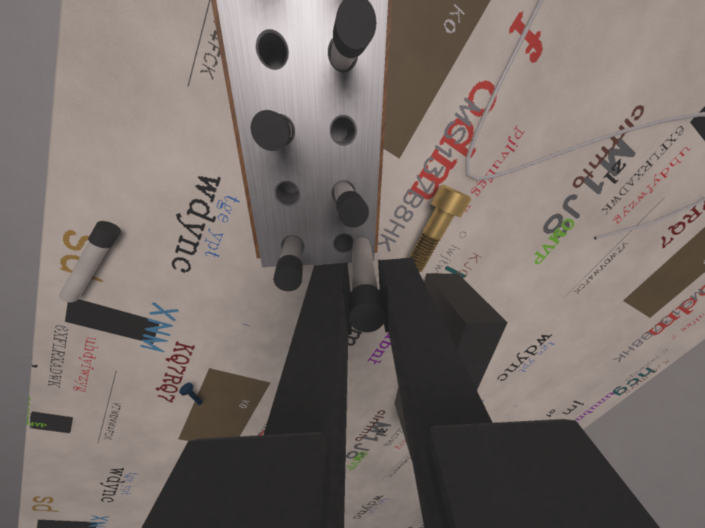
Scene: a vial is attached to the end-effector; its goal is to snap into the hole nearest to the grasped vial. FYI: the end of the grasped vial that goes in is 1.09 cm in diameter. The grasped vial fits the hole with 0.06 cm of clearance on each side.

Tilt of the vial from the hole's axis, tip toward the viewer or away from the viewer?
Away
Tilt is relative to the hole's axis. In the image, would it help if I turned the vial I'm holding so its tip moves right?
No
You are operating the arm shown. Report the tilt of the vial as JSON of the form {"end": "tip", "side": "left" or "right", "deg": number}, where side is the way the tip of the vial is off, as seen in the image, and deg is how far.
{"end": "tip", "side": "right", "deg": 7}
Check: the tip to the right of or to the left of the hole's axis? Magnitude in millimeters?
Right, 10 mm
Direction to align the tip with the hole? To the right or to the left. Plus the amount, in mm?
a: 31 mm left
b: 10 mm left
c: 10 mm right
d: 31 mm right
b
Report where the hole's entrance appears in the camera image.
(344, 244)
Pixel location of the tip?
(361, 245)
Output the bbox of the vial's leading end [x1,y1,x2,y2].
[353, 237, 369, 252]
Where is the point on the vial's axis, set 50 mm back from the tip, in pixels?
(364, 288)
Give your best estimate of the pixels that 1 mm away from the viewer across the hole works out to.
1.5
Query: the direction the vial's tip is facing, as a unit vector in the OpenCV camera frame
[0.00, -0.45, 0.89]
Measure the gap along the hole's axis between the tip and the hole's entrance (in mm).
4 mm
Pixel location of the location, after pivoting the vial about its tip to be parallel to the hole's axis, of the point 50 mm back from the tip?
(380, 290)
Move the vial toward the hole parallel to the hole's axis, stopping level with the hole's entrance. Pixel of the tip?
(360, 242)
